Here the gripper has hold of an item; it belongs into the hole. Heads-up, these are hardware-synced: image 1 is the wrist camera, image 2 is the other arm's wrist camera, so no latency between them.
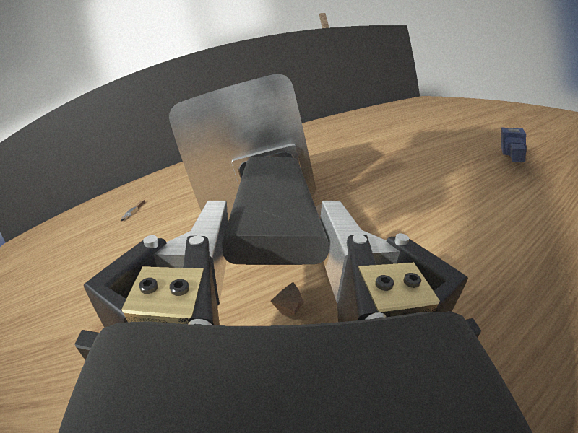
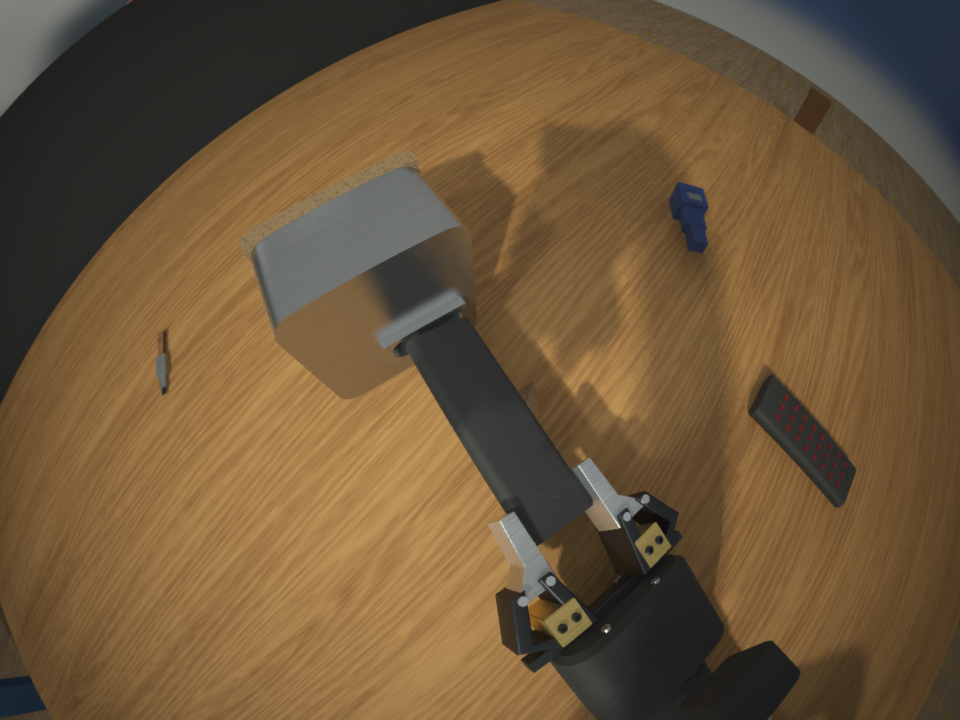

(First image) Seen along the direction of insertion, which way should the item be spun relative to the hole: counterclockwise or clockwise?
It should be spun counterclockwise.
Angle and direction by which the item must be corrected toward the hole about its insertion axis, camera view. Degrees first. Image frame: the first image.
15.5° counterclockwise
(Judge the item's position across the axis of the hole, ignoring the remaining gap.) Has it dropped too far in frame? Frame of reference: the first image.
No
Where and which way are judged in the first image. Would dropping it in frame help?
Yes
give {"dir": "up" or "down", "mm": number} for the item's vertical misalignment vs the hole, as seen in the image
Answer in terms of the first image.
{"dir": "up", "mm": 2}
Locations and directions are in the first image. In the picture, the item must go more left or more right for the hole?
More left
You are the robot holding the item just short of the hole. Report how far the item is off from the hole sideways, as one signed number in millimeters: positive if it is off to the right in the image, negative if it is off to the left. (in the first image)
+4 mm
